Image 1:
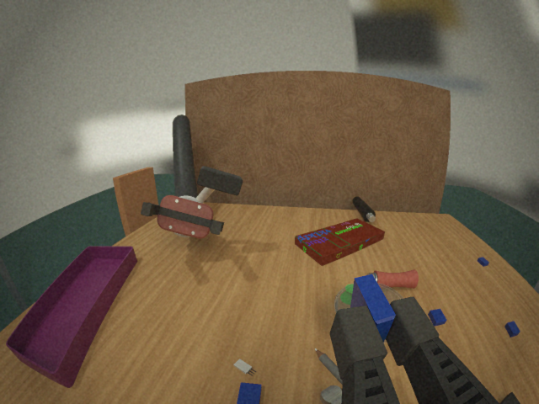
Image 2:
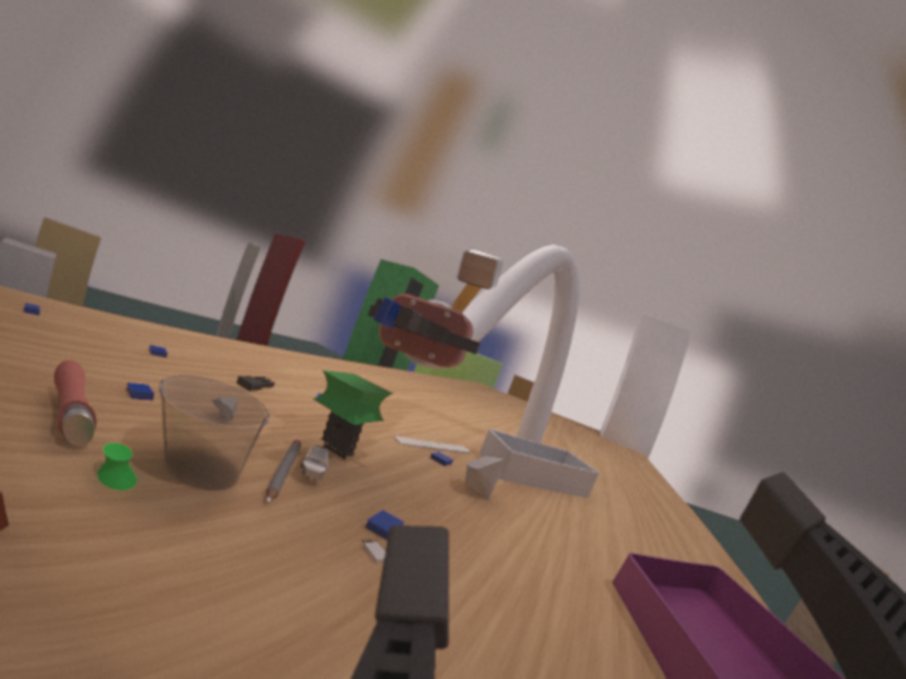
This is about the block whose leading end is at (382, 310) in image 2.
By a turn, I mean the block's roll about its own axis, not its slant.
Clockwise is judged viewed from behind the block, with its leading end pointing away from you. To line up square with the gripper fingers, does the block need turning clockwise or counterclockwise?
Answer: clockwise
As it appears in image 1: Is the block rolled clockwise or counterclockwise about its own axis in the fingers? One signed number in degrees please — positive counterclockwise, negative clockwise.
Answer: 8
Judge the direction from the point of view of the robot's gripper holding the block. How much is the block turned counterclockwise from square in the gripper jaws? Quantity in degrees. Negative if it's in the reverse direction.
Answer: 8
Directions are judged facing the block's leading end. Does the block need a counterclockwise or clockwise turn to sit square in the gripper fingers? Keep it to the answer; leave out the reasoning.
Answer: counterclockwise
